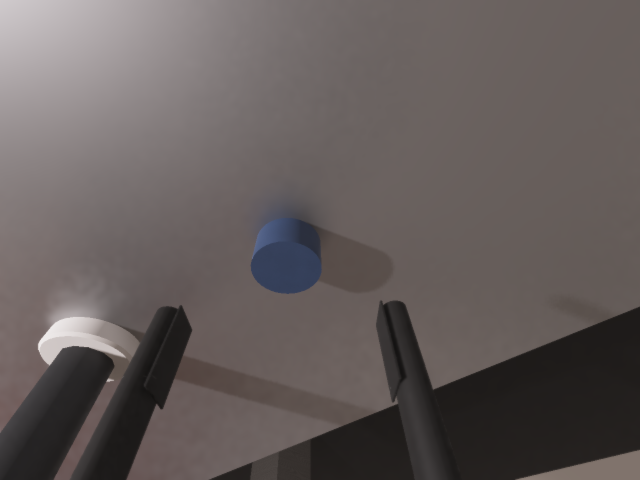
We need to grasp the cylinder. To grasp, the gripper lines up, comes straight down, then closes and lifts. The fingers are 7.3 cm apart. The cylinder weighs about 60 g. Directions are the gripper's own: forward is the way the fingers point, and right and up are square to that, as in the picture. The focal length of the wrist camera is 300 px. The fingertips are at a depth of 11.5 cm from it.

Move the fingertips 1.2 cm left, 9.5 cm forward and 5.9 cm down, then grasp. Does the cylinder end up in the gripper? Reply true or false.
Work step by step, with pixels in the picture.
Open fingertips: (233, 265) and (330, 263)
Their height above the table: 2.8 cm
Way in: clear.
The fingers overlap it by 0.3 cm from their tips.
Width at the pads: 5.2 cm
Once gripped, the pads press on it head-on.
Weight: about 60 g
Center of mass: (287, 256), 0.3 cm horizontally from the middle of where it's gripped
The pads can hold that.
Answer: true
